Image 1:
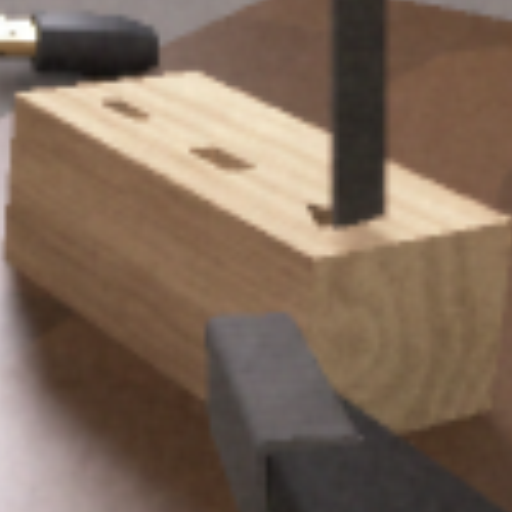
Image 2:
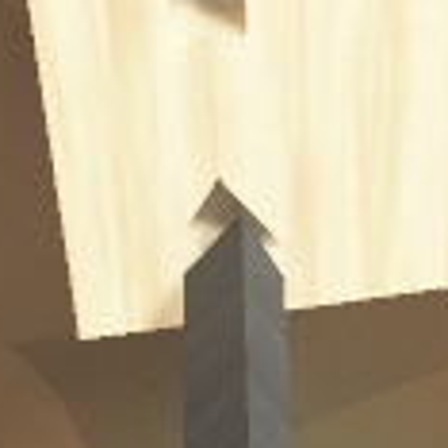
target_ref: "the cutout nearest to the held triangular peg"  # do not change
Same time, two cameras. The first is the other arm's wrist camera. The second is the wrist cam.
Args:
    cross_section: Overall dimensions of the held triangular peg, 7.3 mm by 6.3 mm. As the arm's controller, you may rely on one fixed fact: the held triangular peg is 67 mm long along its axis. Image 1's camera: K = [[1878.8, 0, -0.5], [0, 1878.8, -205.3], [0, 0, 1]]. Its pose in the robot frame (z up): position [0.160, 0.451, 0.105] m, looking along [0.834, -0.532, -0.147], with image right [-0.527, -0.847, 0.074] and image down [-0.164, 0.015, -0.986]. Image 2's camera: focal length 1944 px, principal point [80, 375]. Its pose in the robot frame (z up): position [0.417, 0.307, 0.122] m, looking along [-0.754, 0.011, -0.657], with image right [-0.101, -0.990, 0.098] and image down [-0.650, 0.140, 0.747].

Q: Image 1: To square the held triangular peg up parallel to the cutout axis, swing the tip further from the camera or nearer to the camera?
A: Nearer

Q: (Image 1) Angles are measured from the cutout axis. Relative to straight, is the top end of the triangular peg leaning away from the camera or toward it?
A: It leans 5 degrees toward the camera.

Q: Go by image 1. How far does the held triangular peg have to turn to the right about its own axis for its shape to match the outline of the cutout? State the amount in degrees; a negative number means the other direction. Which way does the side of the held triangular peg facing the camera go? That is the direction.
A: 7

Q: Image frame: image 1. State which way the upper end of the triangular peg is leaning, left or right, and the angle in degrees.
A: Left, 5 degrees

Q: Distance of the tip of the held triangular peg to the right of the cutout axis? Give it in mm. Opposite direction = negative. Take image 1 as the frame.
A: 2

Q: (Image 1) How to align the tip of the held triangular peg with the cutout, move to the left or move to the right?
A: Left

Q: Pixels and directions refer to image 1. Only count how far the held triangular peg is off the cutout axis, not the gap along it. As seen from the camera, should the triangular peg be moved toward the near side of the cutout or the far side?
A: far

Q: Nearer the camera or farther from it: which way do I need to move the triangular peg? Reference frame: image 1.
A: Farther from it.
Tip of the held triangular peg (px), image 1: [349, 216]
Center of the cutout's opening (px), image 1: [331, 216]
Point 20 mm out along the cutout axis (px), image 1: [348, 56]
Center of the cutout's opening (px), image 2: [221, 229]
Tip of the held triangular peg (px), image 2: [236, 255]
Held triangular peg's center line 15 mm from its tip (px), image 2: [241, 419]
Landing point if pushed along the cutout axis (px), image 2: [235, 248]
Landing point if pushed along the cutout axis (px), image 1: [349, 221]

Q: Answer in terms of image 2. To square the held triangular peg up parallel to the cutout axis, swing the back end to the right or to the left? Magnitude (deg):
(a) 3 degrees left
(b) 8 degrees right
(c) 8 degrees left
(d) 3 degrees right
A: b
